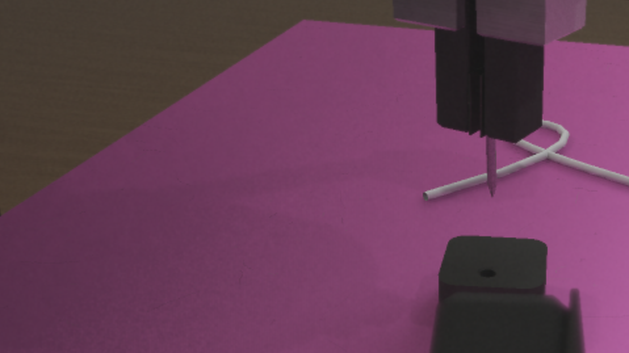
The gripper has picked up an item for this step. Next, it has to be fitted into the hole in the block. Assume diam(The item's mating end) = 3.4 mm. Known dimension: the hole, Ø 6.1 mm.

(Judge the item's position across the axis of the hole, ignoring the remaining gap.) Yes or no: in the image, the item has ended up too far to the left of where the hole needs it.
No
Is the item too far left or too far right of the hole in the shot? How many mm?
Right, 1.3 mm
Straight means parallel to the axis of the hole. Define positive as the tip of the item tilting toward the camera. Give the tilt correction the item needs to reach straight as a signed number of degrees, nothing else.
5
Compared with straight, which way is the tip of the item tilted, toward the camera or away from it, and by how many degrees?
Away from the camera, 5°
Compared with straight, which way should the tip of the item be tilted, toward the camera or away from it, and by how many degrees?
Toward the camera, 5°
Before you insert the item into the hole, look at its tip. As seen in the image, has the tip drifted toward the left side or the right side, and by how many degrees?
The right side, 2 degrees
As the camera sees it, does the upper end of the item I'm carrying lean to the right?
No
